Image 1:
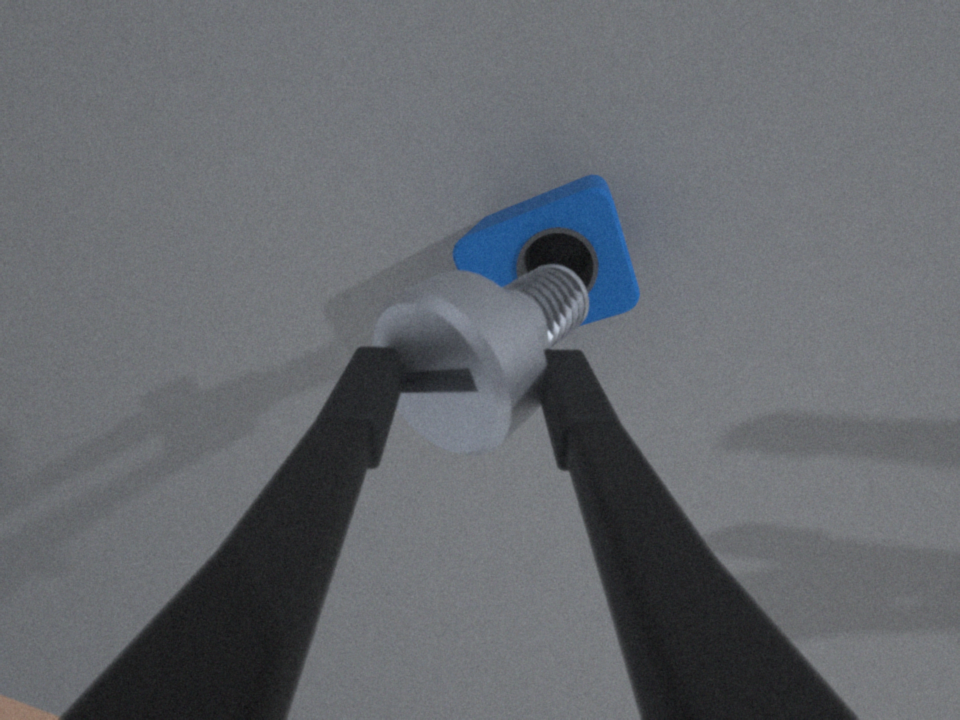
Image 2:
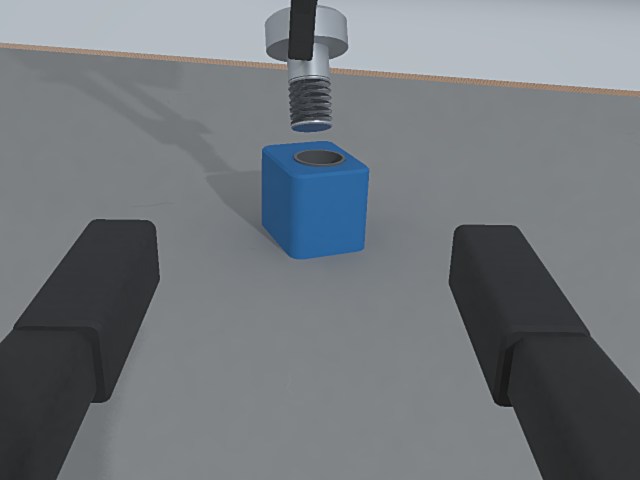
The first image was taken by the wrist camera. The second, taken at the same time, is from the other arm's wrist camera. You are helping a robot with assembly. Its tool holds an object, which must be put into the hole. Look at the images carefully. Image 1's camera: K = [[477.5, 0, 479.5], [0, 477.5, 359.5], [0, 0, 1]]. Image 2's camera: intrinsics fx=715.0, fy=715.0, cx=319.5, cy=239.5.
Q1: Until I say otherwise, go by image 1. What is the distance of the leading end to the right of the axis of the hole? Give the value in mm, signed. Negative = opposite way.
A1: +1.8
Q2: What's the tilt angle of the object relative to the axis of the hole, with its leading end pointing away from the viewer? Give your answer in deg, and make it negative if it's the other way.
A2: -9
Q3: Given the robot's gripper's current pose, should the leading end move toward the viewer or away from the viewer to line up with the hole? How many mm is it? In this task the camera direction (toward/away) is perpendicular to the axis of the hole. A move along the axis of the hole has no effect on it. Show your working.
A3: Image 1: leading end at (558, 297), hole at (556, 269)
Image 2: leading end at (311, 127), hole at (319, 156)
Let g be the gap along the axis, d the offset away from image 1's camera, and s the offset to the right in image 1
s ≈ 1.8 mm
In image 1 it looks 7.4 mm out along the axis: 0.26 g + 0.96 d - 0.02 s = 7.4
In image 2 it looks 13.0 mm out along the axis: 0.96 g + 0.03 d - 0.29 s = 13.0
Solving: g = 14.0 mm, d = 4.0 mm
Answer: toward, 4.0 mm
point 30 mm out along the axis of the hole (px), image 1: (549, 302)
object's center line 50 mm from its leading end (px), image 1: (432, 379)
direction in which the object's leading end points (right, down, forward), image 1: [0.62, -0.42, 0.66]
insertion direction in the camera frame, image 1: [0.20, -0.43, 0.88]
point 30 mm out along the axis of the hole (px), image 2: (321, 92)
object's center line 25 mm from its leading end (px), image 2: (308, 74)
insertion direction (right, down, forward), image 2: [-0.03, 0.91, 0.40]
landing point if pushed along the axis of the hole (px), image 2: (310, 157)
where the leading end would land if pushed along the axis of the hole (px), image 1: (560, 282)
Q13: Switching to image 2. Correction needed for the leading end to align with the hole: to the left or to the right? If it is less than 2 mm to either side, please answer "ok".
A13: right
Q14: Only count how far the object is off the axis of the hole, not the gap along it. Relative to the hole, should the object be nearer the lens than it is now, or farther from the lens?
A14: Farther
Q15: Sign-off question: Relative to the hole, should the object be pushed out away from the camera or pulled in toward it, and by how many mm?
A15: Out away from the camera, 1.5 mm
